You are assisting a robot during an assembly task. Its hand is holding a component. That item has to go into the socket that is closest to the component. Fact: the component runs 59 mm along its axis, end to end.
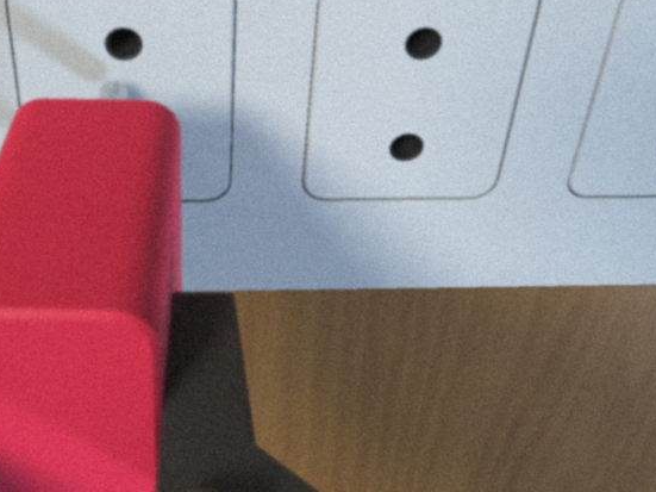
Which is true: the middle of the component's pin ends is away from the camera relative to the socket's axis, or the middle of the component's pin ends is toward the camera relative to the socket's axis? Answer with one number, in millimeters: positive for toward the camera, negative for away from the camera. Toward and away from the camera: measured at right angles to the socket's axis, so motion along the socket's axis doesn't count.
-7.0
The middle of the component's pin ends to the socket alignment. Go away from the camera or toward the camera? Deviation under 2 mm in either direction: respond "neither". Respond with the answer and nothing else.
Toward
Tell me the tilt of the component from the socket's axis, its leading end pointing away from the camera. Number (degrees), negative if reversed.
5
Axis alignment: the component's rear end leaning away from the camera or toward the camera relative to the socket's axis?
Toward
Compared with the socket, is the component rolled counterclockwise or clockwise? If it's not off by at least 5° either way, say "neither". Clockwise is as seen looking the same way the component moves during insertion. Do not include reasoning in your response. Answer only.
neither
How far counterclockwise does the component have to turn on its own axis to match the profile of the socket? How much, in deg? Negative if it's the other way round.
0
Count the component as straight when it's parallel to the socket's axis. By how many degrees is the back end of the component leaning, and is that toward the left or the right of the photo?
3°, toward the left.
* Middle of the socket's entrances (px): (126, 98)
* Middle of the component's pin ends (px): (116, 147)
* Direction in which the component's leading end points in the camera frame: [0.00, -0.50, 0.86]
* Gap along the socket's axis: 3.0 mm
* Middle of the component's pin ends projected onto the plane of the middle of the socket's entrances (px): (117, 135)
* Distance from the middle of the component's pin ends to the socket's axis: 7.1 mm
